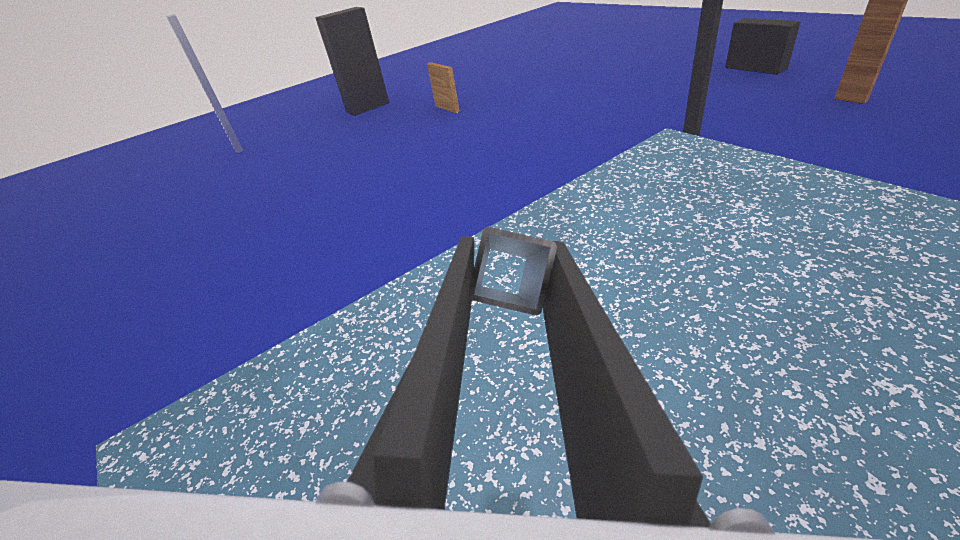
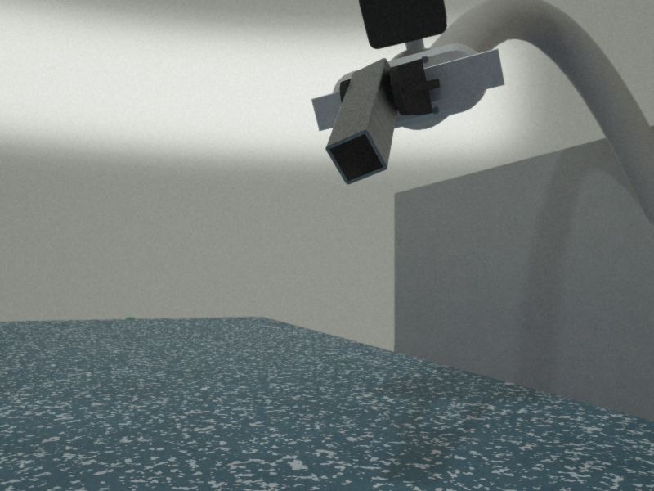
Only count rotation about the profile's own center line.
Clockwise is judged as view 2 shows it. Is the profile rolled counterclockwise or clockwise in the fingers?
counterclockwise
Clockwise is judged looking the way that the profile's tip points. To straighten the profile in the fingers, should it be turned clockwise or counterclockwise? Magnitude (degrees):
counterclockwise, 10.2 degrees
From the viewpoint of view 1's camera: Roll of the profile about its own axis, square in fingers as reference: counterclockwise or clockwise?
clockwise
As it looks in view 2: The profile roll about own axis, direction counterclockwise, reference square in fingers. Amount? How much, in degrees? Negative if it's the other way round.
+10.2
